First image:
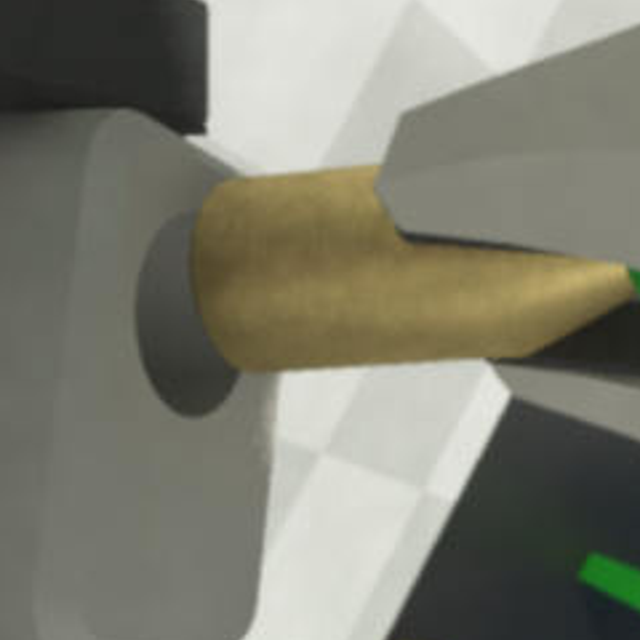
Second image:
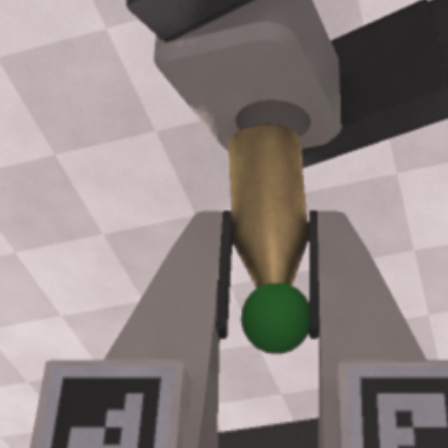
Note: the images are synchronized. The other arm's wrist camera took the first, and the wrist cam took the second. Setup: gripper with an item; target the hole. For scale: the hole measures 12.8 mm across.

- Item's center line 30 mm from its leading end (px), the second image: [275, 308]
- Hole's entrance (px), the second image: [273, 122]
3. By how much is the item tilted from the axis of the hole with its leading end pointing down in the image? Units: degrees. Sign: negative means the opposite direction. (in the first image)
4.5
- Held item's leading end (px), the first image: [244, 276]
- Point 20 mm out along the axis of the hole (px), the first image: [500, 318]
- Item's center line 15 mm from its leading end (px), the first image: [459, 258]
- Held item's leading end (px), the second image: [264, 141]
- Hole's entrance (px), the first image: [196, 315]
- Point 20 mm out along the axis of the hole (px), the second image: [271, 229]
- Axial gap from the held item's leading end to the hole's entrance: 0.001 m
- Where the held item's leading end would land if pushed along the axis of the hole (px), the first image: [225, 276]
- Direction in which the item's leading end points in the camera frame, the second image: [-0.08, -0.92, 0.38]
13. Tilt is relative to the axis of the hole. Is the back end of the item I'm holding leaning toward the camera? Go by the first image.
Yes.
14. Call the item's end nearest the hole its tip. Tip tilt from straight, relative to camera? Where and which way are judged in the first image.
2.8° away from the camera.
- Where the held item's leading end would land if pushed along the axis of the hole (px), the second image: [264, 134]
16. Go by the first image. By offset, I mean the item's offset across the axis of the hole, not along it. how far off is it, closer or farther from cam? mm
farther, 3 mm
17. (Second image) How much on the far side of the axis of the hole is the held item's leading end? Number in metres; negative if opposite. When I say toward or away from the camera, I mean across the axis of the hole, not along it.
0.004
